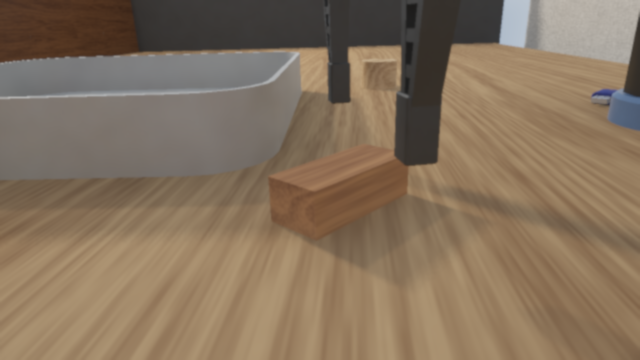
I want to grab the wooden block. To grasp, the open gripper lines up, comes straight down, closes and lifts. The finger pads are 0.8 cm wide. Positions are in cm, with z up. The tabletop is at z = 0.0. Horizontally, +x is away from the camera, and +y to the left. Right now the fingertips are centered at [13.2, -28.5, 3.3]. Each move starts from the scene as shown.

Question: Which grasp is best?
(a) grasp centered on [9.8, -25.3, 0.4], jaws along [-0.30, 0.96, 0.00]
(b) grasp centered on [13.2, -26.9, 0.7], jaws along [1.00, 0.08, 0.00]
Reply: (b)
